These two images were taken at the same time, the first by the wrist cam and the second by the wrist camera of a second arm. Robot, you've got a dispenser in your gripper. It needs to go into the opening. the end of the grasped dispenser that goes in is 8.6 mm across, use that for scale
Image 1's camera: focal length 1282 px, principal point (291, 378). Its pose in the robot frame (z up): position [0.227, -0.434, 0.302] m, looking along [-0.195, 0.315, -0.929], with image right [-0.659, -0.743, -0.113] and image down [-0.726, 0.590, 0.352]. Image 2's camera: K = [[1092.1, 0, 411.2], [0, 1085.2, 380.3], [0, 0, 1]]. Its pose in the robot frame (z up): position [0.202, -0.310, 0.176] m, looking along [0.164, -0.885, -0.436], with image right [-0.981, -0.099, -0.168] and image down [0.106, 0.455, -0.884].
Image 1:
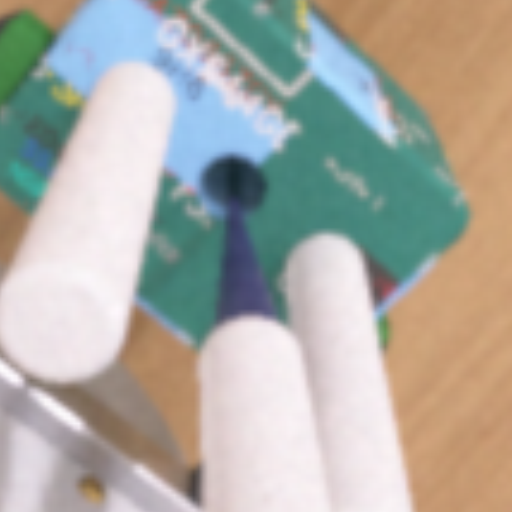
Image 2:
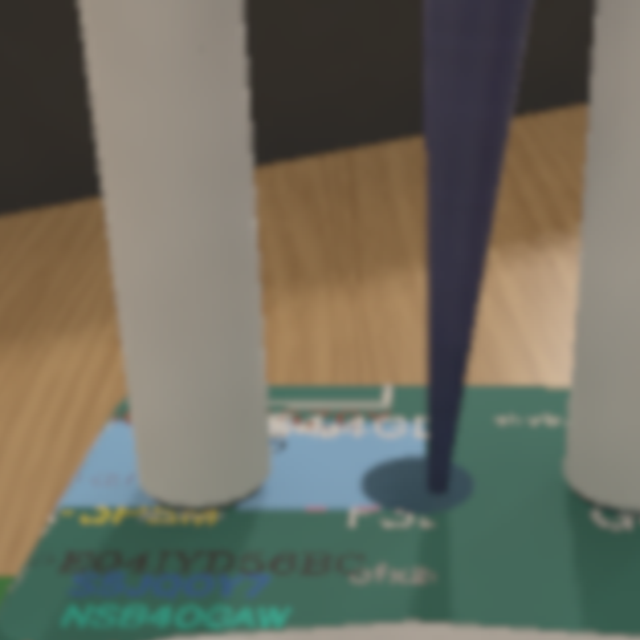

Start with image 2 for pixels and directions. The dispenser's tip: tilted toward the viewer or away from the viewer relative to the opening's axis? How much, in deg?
0.9° toward
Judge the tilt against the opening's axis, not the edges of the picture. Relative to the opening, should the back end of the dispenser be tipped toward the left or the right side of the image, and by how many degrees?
Toward the left side, 3.5 degrees
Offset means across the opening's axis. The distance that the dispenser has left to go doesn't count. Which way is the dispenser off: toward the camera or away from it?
Toward the camera, 2 mm.
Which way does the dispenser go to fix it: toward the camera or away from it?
Away from the camera, 2 mm.
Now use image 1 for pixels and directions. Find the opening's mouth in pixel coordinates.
(232, 187)
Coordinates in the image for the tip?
(233, 204)
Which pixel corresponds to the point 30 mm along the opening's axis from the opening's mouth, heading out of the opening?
(227, 267)
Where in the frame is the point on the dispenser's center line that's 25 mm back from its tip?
(241, 276)
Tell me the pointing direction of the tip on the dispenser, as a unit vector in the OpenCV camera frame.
[-0.08, -0.47, 0.88]
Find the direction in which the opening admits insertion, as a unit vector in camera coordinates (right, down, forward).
[-0.02, -0.45, 0.89]
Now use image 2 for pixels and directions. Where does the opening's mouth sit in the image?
(417, 483)
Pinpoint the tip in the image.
(437, 490)
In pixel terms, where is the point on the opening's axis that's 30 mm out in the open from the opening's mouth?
(418, 127)
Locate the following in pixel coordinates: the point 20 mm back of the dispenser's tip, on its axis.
(456, 259)
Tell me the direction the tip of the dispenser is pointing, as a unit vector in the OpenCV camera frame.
[-0.06, 0.91, 0.41]
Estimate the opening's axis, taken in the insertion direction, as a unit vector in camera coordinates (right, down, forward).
[0.00, 0.90, 0.43]
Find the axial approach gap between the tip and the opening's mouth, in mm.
0
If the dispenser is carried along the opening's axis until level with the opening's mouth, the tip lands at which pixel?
(437, 494)
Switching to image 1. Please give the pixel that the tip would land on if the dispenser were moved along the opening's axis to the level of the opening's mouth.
(233, 203)
